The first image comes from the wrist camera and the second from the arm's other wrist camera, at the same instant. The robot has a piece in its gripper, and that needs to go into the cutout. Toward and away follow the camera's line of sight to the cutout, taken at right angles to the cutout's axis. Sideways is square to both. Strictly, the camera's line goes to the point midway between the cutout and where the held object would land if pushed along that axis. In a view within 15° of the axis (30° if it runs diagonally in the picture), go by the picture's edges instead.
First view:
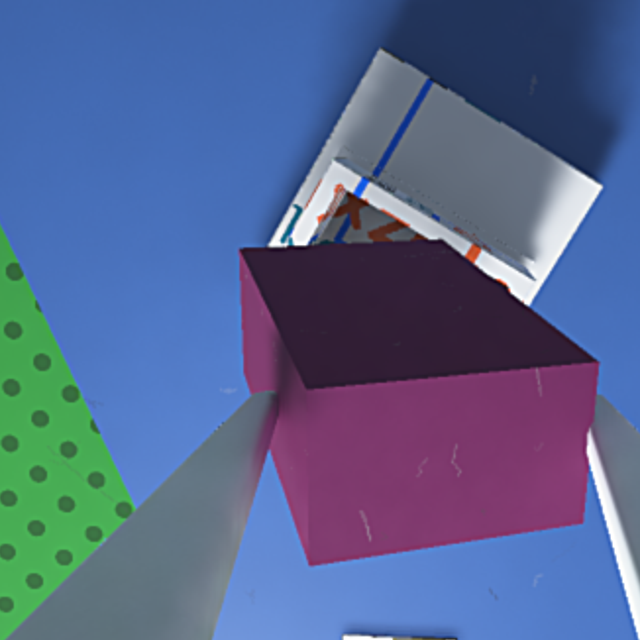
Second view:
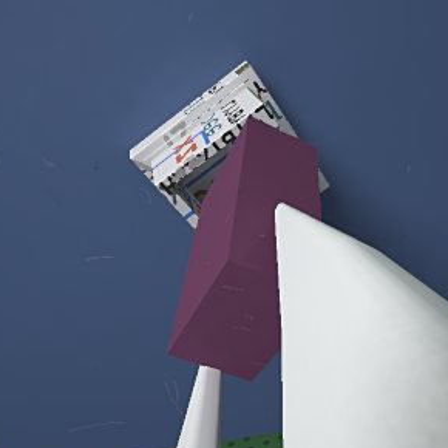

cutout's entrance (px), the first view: (393, 291)
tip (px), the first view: (344, 305)
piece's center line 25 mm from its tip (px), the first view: (376, 350)
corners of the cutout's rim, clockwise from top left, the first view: (340, 185), (509, 287), (444, 393), (277, 296)
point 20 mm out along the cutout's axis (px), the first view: (388, 306)
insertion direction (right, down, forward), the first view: [-0.02, -0.19, 0.98]
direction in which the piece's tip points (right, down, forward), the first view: [-0.33, -0.34, 0.88]
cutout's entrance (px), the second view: (236, 179)
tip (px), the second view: (256, 176)
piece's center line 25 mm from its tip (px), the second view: (251, 222)
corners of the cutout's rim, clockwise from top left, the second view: (171, 186), (260, 118), (298, 173), (214, 235)
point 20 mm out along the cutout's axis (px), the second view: (247, 200)
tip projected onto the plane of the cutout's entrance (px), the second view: (245, 159)
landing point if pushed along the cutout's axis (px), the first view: (352, 292)
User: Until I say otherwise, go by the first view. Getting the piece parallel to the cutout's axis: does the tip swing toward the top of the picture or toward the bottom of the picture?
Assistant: down
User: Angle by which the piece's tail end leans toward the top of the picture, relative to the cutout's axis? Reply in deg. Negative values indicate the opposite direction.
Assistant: -10
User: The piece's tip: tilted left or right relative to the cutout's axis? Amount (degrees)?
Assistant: 18° left
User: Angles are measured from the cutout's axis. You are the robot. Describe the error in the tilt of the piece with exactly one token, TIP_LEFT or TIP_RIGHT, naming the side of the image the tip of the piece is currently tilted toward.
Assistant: TIP_LEFT
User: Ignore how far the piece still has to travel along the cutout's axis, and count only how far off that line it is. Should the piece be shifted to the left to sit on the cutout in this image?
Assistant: No
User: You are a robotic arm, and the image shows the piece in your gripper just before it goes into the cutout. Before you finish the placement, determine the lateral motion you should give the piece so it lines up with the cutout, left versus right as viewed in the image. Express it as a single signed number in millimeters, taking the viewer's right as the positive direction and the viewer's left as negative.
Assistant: +8.8 mm
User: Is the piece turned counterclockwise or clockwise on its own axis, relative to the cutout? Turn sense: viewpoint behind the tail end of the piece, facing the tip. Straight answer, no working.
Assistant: counterclockwise
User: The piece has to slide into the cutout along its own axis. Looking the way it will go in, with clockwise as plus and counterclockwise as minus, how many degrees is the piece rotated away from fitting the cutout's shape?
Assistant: -30°
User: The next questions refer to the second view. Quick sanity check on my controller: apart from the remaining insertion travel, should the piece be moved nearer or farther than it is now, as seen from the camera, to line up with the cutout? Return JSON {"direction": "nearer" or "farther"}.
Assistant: {"direction": "farther"}
